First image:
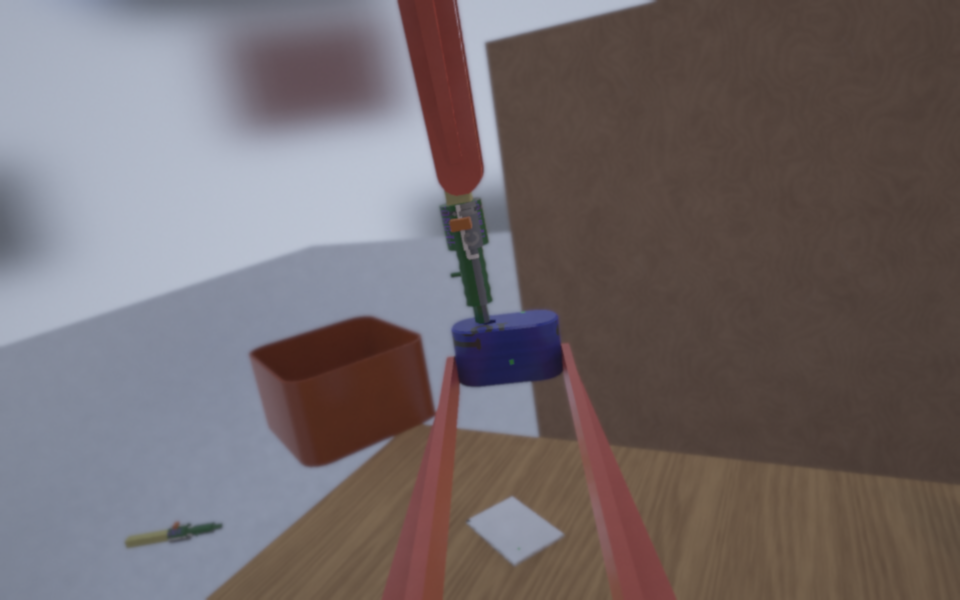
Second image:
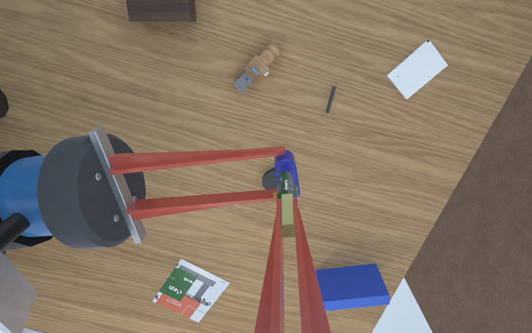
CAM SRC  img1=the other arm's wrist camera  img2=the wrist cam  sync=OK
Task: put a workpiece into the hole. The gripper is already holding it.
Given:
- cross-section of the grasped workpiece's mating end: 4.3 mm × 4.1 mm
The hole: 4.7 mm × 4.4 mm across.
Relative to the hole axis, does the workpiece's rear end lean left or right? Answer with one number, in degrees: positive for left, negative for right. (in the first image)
+3
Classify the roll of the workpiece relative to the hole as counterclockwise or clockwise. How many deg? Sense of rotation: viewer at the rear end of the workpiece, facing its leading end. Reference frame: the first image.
Hard to tell from this view: probably between 18 degrees clockwise and 13 degrees counterclockwise. I'd look again from closer, or from another side.
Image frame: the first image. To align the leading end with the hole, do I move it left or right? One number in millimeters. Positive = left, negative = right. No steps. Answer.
-1.4
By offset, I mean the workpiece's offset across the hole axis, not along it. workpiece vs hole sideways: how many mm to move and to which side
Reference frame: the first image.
1.4 mm, right
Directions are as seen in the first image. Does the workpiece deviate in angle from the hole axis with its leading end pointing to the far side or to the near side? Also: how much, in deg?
1 degree to the far side
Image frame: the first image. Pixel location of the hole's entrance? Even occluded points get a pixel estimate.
[488, 321]
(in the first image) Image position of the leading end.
[483, 321]
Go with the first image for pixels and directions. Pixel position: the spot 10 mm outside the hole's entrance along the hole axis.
[483, 287]
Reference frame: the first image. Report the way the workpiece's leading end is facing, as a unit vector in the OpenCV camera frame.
[0.18, 0.94, 0.28]
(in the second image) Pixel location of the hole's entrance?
[286, 175]
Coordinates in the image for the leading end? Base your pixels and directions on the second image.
[286, 173]
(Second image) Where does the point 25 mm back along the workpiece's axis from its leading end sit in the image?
[287, 192]
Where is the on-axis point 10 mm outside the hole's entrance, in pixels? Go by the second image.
[287, 183]
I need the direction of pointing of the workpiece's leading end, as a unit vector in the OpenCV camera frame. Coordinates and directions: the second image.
[0.04, -0.38, 0.93]
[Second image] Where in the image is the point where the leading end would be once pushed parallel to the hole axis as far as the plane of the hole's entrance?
[286, 173]
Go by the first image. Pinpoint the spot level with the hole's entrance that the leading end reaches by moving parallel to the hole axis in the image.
[483, 322]
